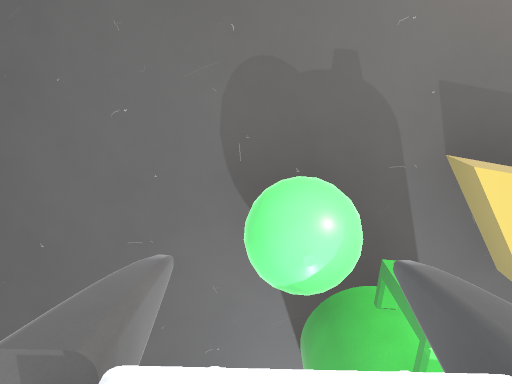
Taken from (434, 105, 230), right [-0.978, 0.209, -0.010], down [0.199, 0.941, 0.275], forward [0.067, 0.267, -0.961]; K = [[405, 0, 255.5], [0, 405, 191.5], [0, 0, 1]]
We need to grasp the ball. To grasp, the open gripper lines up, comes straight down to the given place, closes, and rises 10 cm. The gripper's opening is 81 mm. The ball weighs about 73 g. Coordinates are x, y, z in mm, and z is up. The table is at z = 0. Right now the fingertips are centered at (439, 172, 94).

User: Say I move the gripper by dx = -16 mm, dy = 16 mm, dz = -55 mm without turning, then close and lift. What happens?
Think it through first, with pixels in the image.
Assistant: Open fingertips: (233, 236) and (393, 239)
Their height above the table: 38 mm
Way in: clear.
The fingers overlap it by 23 mm from their tips.
Width at the pads: 59 mm
Once gripped, the pads press on it about 10° from head-on.
Weight: about 73 g
Center of mass: (302, 235), 2 mm horizontally from the middle of where it's gripped
The pads can hold that.
Answer: It's held firmly, and lifts cleanly.
